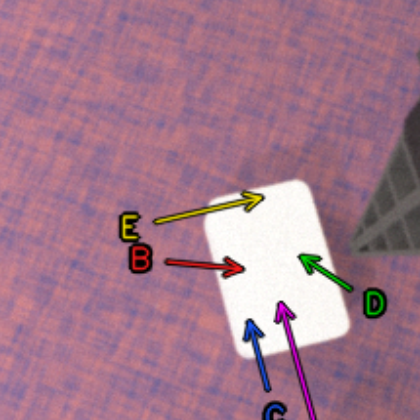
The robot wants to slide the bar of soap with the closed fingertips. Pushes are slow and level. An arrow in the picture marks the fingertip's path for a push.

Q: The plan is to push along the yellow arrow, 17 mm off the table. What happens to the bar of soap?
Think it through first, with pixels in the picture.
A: The push goes from (155, 221) to (260, 197).
In the picture, it goes mostly right.
The center of mass is at (272, 270).
The push's line passes above the center of mass.
Pushing right, above the center of mass, turns it clockwise.
Answer: It slides, and turns clockwise by about 30° (seen from above).
